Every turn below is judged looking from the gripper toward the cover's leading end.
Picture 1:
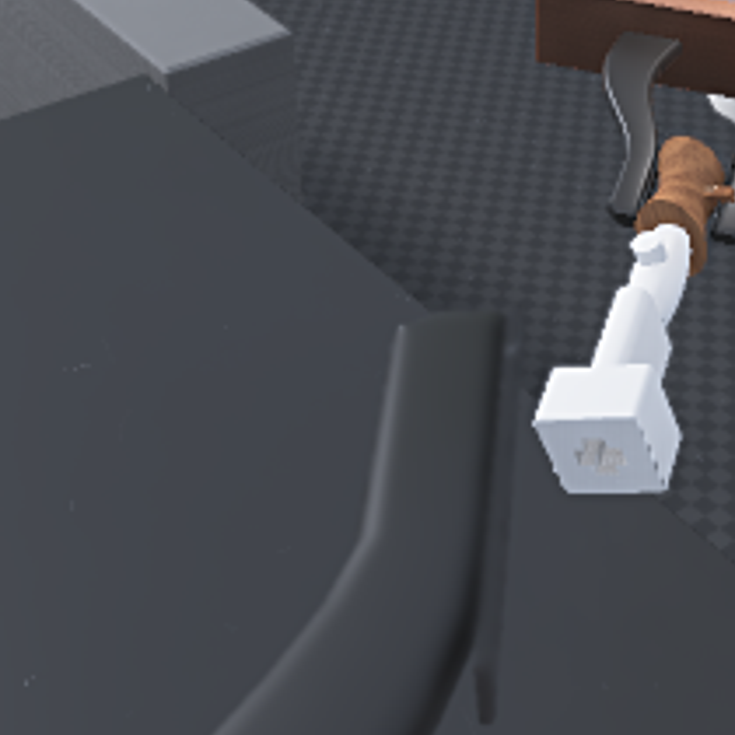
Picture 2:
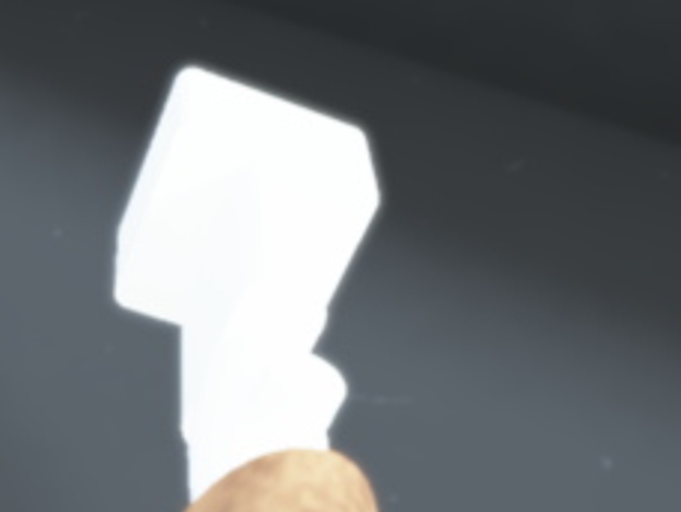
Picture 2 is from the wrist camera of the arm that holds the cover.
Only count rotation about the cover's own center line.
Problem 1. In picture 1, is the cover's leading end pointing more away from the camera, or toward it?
Toward
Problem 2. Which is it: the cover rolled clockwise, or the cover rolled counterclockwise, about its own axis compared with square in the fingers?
Clockwise
